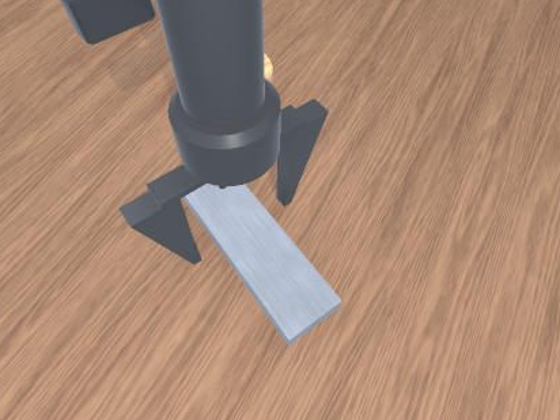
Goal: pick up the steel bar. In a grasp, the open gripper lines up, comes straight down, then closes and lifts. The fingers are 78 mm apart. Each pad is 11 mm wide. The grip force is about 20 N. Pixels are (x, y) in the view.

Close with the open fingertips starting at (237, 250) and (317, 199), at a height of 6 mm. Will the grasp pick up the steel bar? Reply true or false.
false
